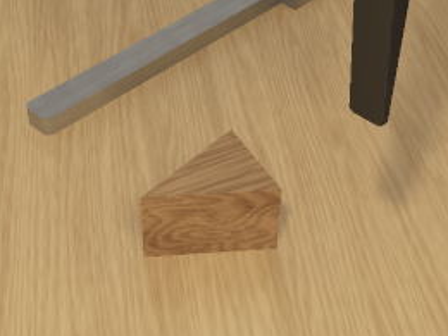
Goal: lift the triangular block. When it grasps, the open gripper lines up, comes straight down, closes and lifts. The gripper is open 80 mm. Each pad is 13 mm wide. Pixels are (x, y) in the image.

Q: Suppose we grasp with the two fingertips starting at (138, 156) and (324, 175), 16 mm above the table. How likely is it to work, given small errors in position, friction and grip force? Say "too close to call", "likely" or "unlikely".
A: too close to call
